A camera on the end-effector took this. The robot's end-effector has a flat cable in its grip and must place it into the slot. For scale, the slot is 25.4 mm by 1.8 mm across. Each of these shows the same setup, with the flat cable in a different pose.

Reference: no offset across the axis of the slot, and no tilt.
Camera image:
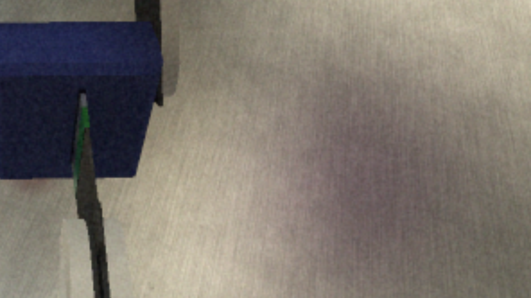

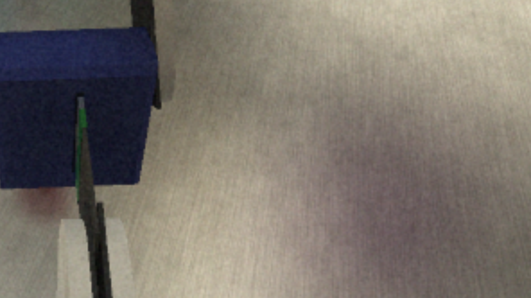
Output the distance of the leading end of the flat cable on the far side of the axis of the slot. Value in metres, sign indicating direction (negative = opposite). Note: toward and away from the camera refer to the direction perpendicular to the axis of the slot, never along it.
-0.0002

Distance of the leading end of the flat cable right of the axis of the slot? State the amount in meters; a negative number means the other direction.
0.0000

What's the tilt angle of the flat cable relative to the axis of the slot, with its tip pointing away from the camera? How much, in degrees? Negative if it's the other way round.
0

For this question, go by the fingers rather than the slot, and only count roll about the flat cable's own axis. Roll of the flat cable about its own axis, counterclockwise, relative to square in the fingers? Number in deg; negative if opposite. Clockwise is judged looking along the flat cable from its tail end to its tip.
2

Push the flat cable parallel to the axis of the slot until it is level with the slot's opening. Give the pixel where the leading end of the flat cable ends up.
(78, 134)

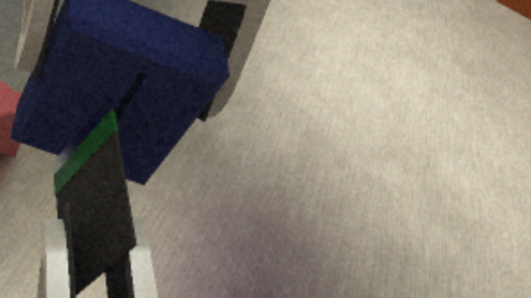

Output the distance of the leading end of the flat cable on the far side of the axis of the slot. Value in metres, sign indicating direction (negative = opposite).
0.0051

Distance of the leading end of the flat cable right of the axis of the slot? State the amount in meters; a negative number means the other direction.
-0.0079

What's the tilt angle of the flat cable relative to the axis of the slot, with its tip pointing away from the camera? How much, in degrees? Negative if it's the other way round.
-4

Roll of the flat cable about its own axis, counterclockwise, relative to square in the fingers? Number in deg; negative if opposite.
-27

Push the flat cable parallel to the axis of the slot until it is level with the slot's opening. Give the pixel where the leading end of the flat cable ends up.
(81, 129)

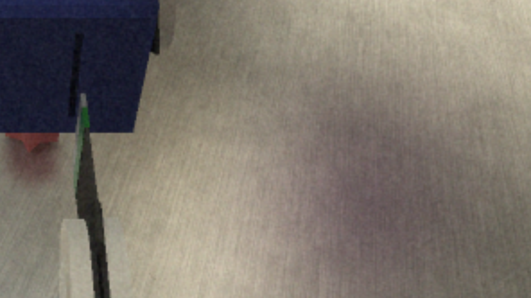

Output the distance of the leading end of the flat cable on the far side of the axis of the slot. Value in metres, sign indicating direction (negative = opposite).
0.0073

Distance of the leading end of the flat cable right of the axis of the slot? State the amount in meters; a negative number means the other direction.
-0.0006

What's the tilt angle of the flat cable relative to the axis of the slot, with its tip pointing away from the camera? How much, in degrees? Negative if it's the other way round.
-2

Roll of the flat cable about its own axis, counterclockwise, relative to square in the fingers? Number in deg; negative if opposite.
0

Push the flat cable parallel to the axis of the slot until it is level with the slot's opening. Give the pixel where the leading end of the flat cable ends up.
(74, 100)

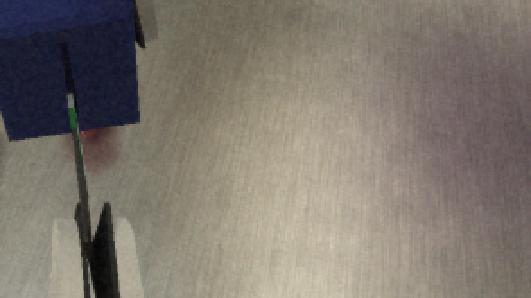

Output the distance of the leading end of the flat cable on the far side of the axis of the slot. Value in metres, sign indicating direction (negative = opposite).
-0.0001

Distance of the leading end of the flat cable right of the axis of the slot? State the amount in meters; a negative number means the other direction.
0.0003

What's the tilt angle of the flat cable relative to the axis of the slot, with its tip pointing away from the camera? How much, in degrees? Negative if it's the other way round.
0

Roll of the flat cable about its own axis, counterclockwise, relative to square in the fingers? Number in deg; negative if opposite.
11

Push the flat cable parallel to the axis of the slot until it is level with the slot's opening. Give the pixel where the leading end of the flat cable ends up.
(71, 82)

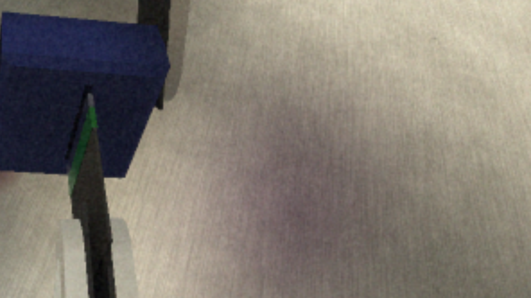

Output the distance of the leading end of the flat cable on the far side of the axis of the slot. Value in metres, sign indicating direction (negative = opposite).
-0.0001

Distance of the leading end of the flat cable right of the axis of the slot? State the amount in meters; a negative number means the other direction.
0.0001

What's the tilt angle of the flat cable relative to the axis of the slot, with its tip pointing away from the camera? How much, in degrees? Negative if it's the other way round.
0

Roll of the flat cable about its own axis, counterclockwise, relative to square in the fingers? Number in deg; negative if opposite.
-7

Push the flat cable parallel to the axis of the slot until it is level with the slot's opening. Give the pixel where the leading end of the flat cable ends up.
(78, 125)

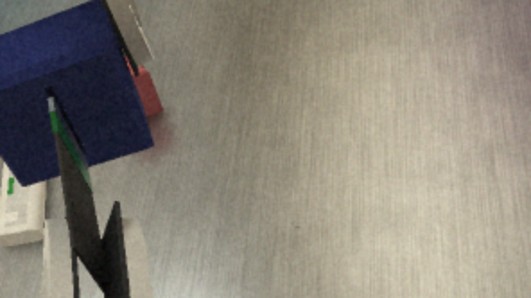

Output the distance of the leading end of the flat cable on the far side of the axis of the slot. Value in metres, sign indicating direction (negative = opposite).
-0.0002

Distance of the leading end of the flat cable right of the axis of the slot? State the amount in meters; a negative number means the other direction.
0.0001

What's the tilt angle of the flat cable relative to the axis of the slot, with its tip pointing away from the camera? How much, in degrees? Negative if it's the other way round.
0

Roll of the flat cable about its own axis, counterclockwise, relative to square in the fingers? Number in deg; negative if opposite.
23

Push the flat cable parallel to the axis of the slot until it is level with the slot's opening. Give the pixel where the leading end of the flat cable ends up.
(67, 122)

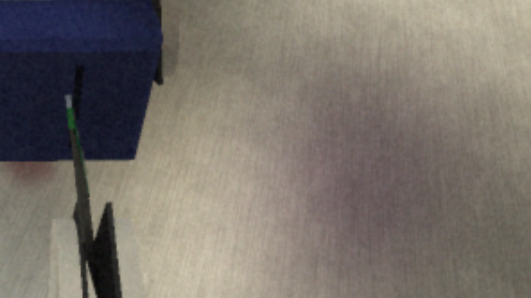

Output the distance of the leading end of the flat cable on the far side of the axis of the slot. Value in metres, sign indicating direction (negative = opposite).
0.0051

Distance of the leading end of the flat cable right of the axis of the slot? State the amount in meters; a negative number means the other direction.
-0.0005

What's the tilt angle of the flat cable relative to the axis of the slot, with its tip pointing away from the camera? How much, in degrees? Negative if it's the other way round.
0

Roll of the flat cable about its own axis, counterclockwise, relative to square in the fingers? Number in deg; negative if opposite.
13

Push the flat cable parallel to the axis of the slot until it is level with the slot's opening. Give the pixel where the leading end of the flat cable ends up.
(75, 124)
